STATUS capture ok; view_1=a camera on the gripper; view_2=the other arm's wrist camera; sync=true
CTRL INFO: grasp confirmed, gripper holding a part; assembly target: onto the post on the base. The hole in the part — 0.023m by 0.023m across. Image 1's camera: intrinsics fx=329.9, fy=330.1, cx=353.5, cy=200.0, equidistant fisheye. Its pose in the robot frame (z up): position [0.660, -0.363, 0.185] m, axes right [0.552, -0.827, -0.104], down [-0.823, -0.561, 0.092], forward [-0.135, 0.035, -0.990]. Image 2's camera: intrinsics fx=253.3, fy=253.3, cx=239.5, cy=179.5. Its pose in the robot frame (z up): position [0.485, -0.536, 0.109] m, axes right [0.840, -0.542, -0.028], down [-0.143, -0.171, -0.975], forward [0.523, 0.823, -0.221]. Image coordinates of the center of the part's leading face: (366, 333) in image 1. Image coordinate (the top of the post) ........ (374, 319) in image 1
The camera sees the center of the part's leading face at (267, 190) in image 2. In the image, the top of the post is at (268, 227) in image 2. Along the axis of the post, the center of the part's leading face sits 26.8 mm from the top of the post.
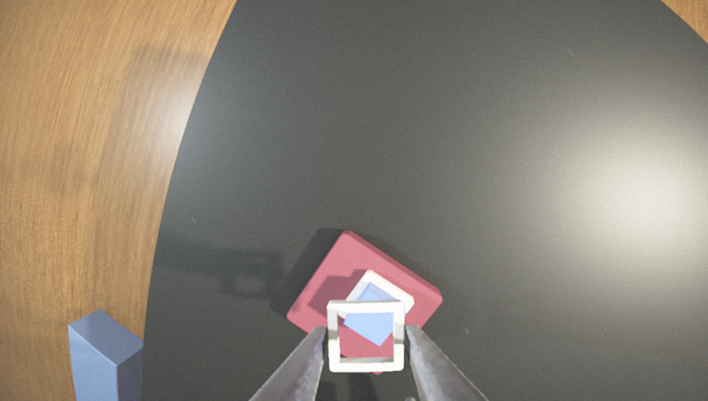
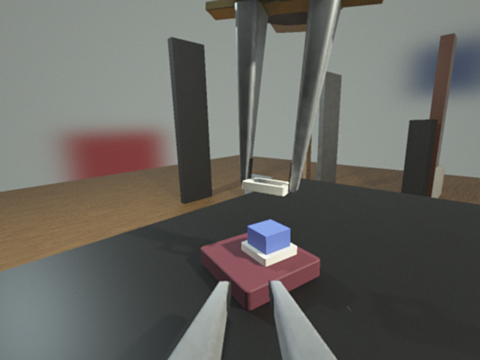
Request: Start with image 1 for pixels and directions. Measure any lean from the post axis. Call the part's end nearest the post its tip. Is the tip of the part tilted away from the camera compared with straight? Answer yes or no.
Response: yes
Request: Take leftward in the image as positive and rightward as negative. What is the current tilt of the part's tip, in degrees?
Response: 4°
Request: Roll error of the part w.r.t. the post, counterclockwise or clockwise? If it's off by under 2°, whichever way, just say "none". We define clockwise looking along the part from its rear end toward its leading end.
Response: Counterclockwise
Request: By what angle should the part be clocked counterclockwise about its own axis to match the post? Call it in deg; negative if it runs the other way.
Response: -35
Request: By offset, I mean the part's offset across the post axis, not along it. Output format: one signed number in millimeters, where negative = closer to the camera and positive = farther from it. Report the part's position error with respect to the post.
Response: -5.9
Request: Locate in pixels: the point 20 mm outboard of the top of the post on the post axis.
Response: (372, 338)
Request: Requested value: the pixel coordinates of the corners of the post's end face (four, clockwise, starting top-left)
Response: (368, 290), (405, 314), (379, 346), (343, 323)
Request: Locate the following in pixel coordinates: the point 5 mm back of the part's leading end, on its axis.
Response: (366, 337)
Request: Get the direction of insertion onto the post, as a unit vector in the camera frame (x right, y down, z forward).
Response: [0.10, -0.09, 0.99]
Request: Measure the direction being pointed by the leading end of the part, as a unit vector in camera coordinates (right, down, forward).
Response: [0.02, 0.03, 1.00]
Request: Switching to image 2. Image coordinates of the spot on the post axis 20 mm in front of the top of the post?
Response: (268, 201)
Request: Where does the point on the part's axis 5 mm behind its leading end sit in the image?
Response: (268, 183)
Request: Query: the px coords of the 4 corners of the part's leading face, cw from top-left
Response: (241, 189), (254, 184), (291, 190), (283, 196)
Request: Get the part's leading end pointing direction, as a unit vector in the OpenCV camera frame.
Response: [-0.10, 0.99, 0.14]
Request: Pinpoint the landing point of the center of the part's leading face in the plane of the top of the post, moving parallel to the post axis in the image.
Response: (267, 223)
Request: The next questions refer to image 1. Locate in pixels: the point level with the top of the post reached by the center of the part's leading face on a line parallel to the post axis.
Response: (369, 308)
